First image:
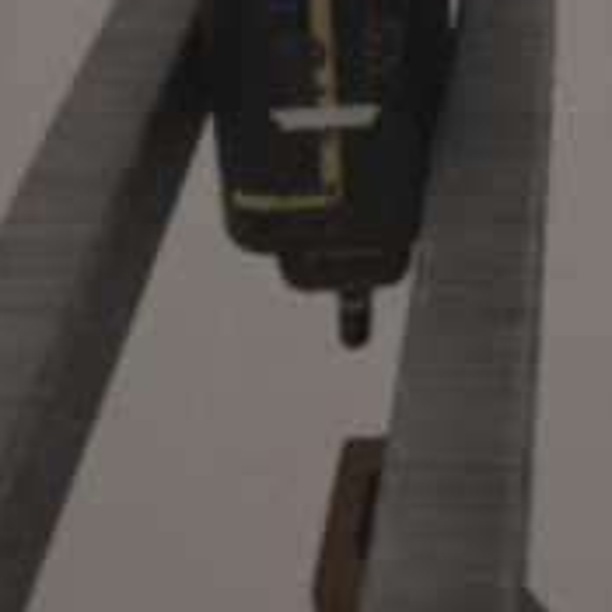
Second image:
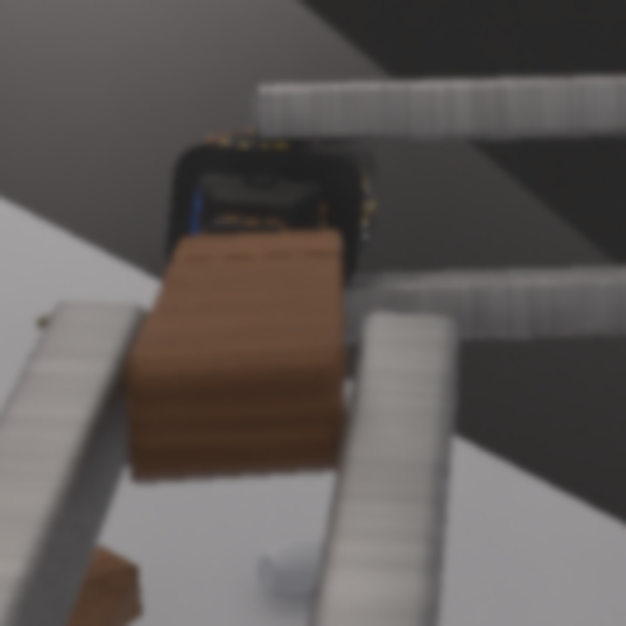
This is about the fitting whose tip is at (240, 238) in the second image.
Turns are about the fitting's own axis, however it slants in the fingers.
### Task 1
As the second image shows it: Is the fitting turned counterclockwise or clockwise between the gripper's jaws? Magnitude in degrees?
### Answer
clockwise, 6.3°

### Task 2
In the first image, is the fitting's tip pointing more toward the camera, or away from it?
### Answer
away
